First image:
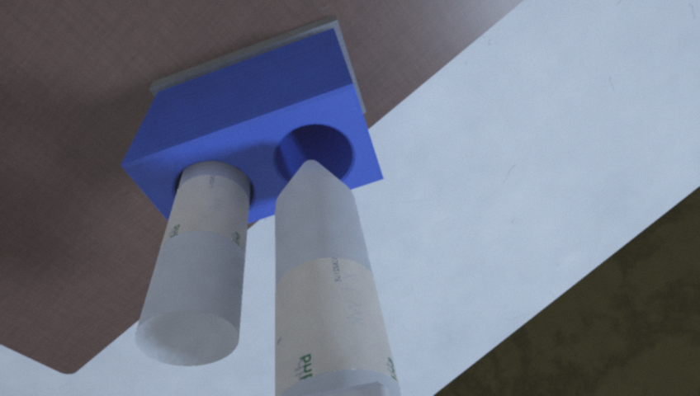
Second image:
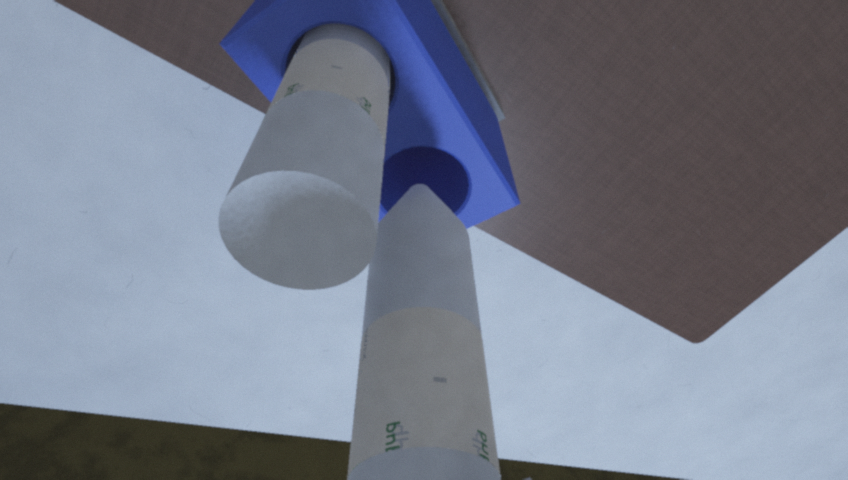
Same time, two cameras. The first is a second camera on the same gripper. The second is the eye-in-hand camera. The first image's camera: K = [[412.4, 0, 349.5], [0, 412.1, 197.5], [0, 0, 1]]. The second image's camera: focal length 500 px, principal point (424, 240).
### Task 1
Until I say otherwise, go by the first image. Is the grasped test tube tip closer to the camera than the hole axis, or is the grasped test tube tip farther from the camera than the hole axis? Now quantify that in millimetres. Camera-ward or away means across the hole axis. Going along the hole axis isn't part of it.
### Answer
Farther, 0.3 mm
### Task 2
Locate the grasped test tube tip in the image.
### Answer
(311, 167)
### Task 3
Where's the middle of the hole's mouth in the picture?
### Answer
(314, 159)
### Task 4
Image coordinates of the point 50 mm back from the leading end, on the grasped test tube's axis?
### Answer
(322, 260)
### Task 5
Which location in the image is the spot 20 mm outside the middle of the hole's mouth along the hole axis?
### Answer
(318, 190)
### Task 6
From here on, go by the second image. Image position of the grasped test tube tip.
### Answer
(419, 192)
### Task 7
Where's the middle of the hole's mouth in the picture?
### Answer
(422, 189)
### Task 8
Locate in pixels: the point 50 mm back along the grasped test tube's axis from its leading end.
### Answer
(421, 308)
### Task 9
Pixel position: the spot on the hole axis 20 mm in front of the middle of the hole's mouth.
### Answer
(422, 227)
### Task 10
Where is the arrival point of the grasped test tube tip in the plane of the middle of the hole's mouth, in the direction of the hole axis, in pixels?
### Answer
(419, 185)
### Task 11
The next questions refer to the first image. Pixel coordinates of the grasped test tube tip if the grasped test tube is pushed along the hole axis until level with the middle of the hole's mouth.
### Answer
(310, 161)
